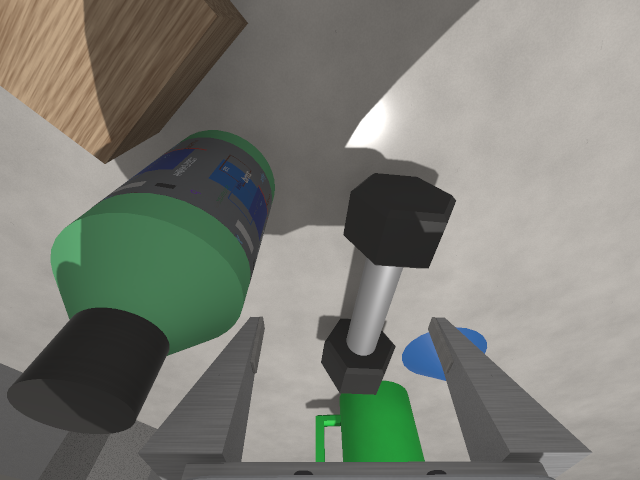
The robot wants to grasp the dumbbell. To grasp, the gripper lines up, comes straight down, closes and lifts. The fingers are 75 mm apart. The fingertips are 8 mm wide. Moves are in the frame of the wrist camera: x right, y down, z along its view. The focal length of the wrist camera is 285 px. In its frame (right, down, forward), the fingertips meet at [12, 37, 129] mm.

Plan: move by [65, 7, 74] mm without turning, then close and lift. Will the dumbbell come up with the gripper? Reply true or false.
false

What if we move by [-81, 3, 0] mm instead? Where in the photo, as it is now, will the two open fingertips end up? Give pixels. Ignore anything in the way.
[84, 327] and [251, 328]

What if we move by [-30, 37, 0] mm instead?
[198, 403] and [363, 403]

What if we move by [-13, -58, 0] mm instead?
[235, 193] and [400, 194]

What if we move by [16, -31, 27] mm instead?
[303, 250] and [440, 251]
